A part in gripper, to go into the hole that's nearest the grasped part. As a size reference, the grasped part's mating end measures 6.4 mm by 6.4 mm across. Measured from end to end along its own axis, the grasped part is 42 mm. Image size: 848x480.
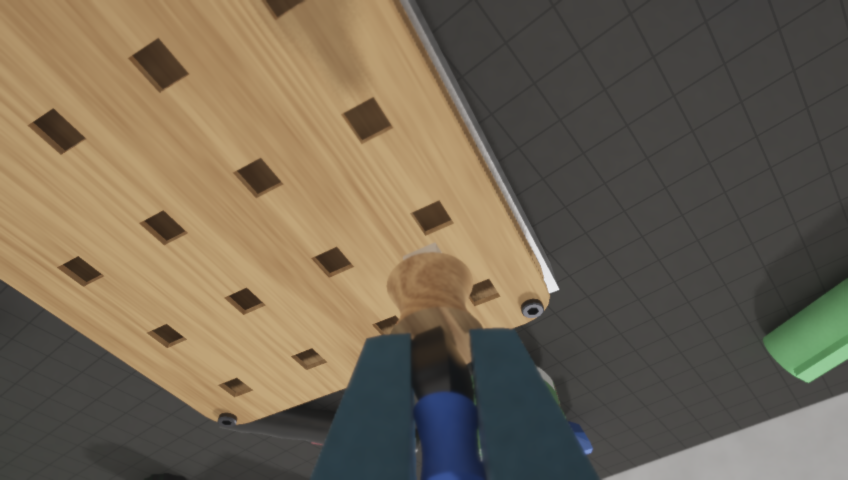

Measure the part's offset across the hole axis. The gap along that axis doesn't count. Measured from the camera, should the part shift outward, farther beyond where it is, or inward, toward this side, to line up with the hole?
Outward
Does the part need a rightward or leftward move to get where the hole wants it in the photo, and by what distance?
Rightward, 1 mm
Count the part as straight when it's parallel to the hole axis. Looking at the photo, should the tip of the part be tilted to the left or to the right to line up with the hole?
To the right.
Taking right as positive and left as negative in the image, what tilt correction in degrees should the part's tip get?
3°
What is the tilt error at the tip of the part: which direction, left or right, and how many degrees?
Left, 3°
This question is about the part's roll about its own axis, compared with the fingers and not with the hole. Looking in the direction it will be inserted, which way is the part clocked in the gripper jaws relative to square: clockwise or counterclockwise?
Counterclockwise
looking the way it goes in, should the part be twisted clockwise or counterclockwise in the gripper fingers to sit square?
clockwise
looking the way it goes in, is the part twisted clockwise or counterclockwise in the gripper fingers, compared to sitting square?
counterclockwise
